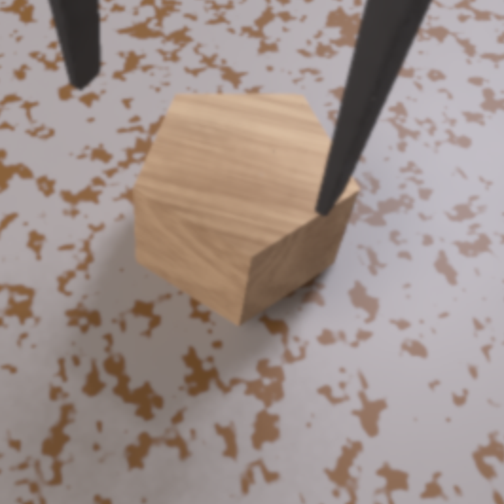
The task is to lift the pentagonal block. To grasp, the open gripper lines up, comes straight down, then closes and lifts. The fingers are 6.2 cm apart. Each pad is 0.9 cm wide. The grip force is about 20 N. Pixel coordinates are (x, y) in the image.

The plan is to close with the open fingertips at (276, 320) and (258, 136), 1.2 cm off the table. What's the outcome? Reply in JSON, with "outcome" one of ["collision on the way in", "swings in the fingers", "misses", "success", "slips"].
{"outcome": "success"}
